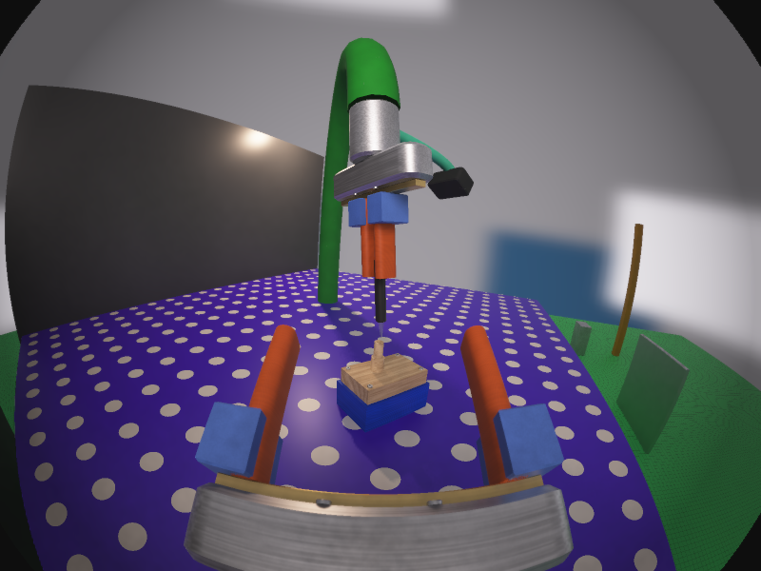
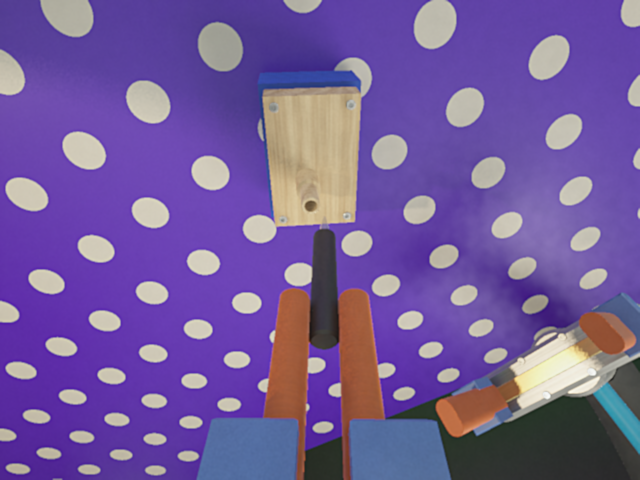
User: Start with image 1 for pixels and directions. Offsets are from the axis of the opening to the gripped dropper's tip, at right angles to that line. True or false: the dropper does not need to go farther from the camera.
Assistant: False
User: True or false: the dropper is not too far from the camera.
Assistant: True
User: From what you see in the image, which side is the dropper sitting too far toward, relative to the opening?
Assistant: The right
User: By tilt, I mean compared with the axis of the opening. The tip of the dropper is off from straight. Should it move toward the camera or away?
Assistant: away
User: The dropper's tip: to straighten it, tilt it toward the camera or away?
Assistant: Away, by 3°.
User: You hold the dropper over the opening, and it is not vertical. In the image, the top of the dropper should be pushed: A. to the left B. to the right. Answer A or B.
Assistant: B
